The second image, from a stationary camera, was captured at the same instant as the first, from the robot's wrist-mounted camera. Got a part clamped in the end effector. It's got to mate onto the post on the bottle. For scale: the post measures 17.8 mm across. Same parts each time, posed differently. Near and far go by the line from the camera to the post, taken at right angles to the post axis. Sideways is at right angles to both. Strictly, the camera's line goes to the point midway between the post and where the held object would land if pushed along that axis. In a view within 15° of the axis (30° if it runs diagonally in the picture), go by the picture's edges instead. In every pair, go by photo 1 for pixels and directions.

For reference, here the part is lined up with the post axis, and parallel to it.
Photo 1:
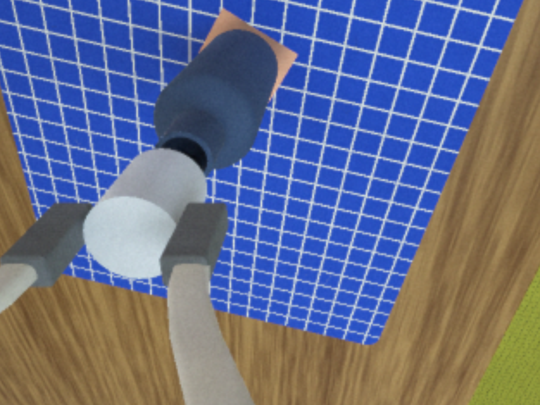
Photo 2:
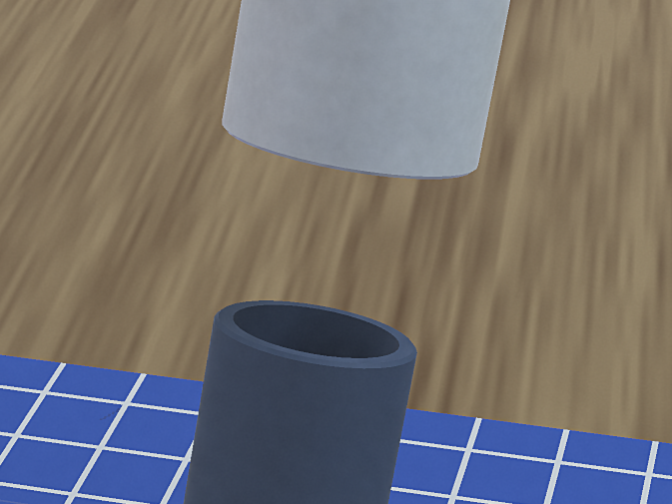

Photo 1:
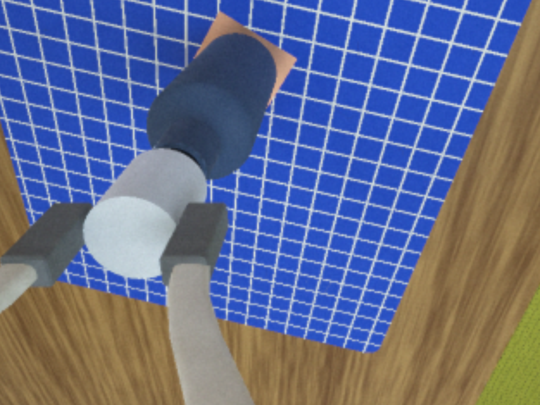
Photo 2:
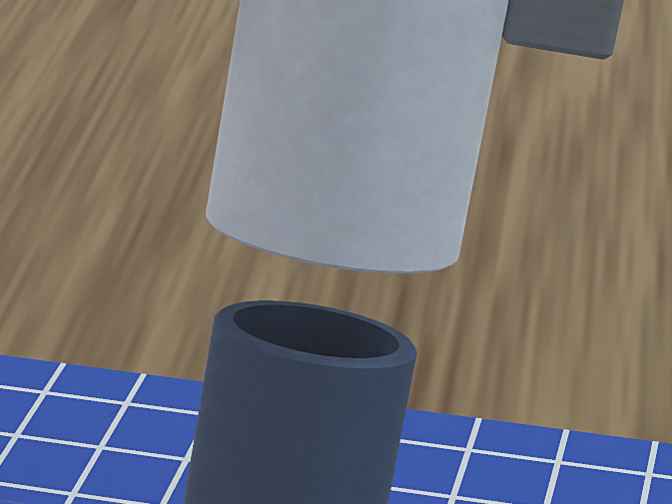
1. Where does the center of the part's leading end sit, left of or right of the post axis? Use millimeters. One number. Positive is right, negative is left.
0
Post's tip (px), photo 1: (175, 171)

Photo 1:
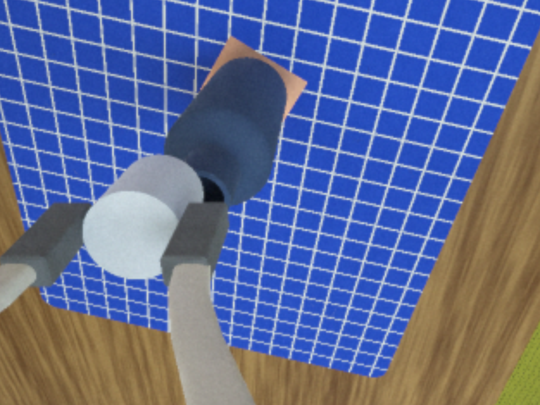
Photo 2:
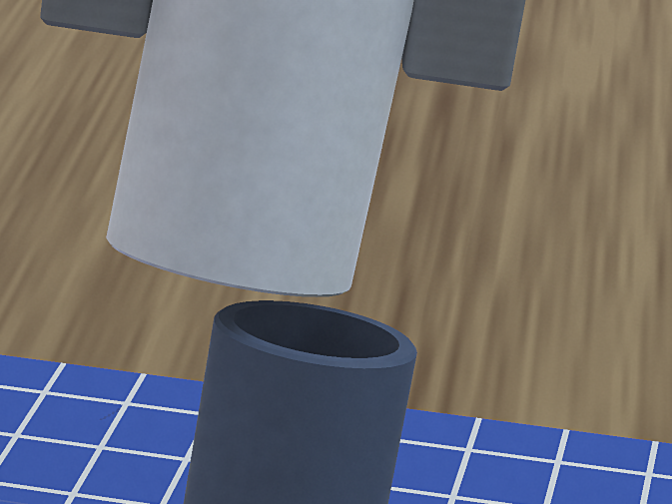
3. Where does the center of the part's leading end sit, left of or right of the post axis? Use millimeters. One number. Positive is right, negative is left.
-9
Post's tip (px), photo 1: (198, 199)
